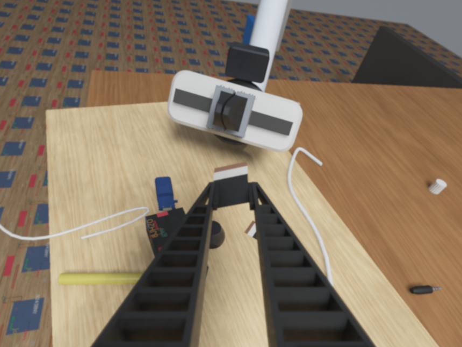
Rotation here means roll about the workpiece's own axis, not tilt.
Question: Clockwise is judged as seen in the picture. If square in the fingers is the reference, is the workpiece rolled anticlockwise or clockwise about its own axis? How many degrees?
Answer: anticlockwise, 16.7°
